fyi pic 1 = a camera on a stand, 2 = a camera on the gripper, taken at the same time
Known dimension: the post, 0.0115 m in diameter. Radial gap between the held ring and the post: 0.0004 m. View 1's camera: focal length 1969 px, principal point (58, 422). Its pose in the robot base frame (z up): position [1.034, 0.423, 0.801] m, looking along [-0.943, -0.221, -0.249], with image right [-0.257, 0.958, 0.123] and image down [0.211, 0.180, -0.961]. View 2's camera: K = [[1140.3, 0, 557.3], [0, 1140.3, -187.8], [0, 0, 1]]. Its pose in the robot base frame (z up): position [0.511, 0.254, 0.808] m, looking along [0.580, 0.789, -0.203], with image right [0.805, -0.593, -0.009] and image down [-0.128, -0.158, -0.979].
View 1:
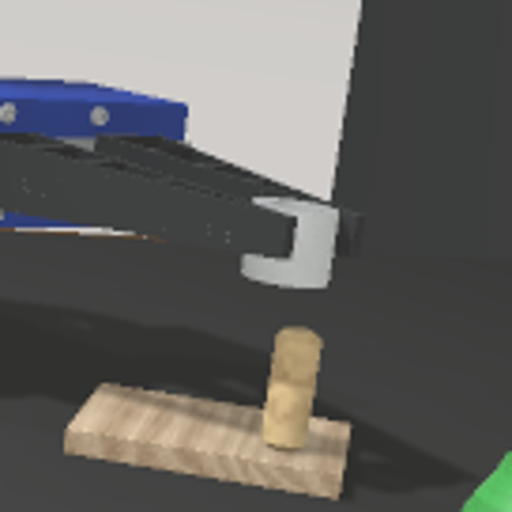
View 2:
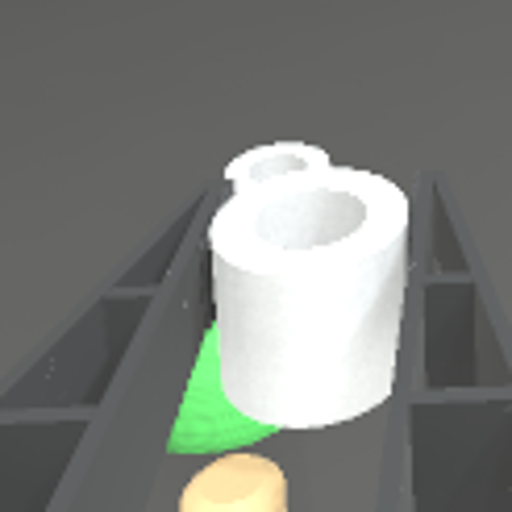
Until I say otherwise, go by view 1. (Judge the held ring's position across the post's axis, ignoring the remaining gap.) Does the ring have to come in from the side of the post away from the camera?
No
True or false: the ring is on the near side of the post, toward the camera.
True
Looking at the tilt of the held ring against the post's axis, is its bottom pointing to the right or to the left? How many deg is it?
0 degrees
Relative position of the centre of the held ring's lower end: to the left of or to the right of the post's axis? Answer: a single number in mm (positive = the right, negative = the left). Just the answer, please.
-5.9
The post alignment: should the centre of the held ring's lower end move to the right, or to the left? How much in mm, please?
Right, 5.9 mm
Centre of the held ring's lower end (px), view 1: (284, 278)
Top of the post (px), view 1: (300, 330)
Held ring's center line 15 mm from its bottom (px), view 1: (293, 218)
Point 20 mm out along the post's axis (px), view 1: (312, 252)
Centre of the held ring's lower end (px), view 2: (319, 361)
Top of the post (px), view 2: (232, 478)
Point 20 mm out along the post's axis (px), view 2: (219, 323)
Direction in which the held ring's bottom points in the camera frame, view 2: [0.01, 0.98, 0.20]
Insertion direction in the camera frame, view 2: [0.01, 0.98, 0.20]
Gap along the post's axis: 13.8 mm
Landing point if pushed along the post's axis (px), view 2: (325, 465)
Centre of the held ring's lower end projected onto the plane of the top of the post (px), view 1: (276, 333)
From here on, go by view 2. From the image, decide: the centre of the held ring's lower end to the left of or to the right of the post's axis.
Right
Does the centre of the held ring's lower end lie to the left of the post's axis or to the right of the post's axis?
Right
